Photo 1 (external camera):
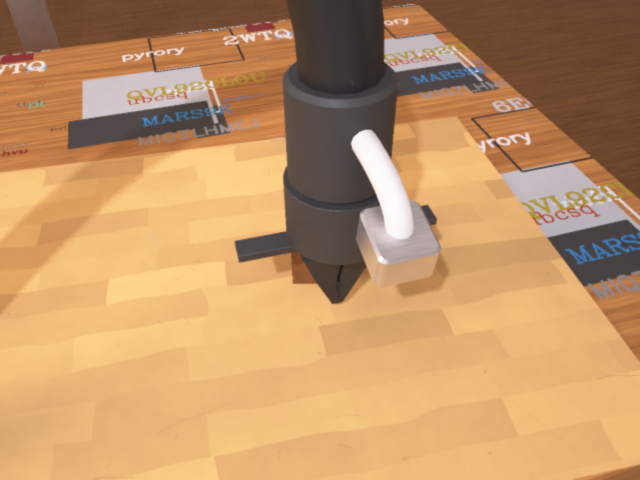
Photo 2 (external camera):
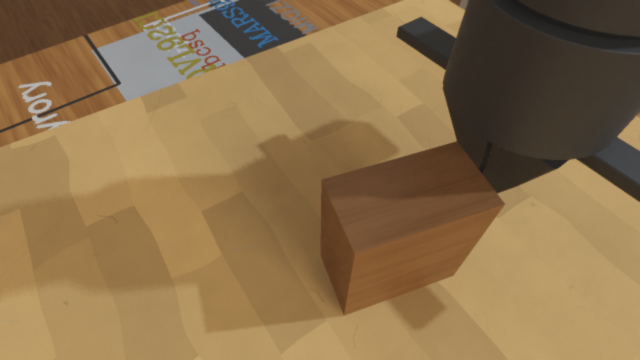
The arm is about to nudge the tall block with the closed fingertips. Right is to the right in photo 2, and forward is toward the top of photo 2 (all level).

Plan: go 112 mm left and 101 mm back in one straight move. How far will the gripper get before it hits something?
About 13 mm
